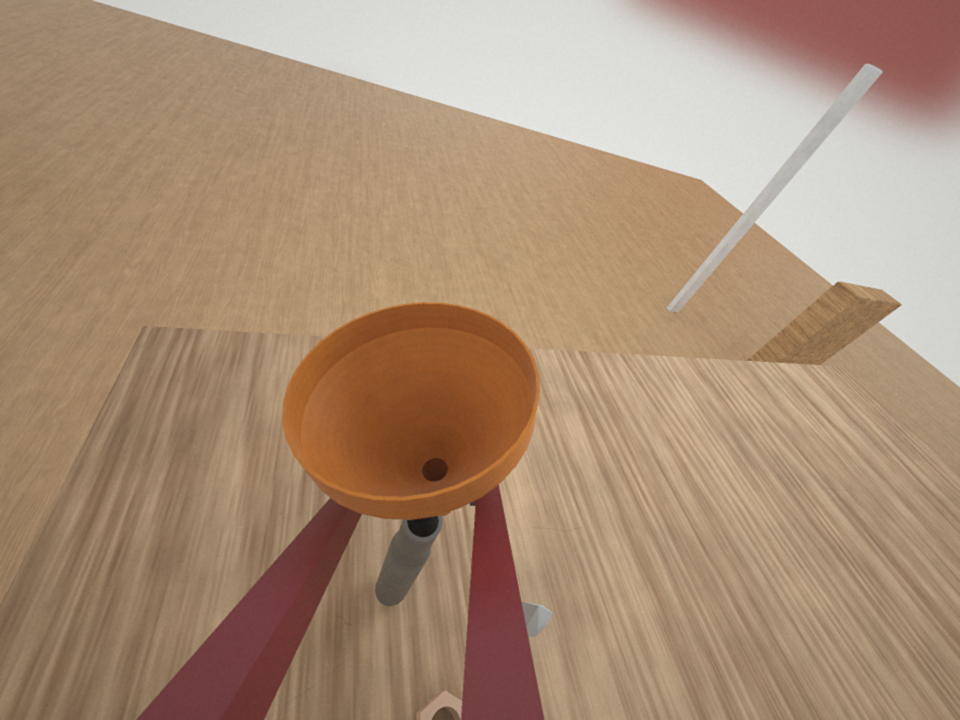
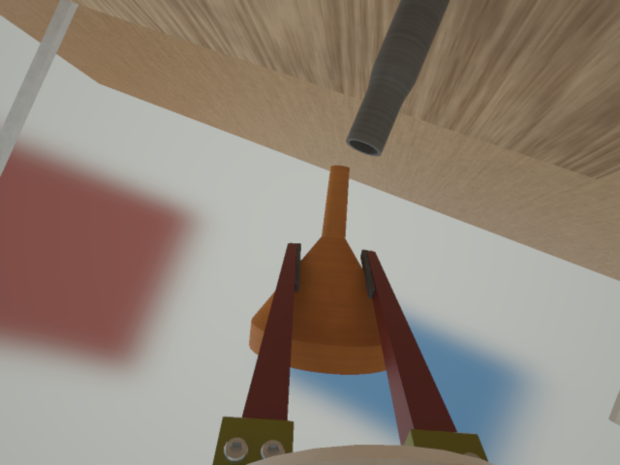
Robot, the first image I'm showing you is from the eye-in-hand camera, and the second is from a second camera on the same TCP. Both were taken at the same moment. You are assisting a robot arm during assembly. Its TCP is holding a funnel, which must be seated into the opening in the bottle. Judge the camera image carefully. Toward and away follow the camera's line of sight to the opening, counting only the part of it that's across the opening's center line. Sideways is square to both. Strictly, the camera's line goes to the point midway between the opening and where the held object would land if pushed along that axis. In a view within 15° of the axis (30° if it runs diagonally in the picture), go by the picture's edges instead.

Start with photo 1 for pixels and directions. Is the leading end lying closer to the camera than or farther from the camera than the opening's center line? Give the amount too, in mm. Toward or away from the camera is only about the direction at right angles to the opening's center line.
Farther, 4.5 mm

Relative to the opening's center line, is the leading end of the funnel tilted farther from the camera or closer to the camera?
Farther

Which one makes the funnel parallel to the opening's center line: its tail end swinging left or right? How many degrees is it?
Right, 16°

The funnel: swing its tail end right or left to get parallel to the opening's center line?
Right
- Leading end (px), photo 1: [443, 505]
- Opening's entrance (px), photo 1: [423, 520]
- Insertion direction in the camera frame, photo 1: [-0.30, 0.66, 0.69]
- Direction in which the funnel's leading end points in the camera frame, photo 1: [0.00, 0.68, 0.73]
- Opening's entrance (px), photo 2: [363, 147]
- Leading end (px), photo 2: [340, 167]
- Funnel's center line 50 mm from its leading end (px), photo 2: [329, 280]
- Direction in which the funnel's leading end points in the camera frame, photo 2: [0.10, -1.00, 0.03]
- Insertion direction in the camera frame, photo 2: [0.39, -0.92, 0.03]
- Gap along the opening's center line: 11.5 mm
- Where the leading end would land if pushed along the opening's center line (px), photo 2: [350, 143]
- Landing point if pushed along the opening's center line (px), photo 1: [437, 516]
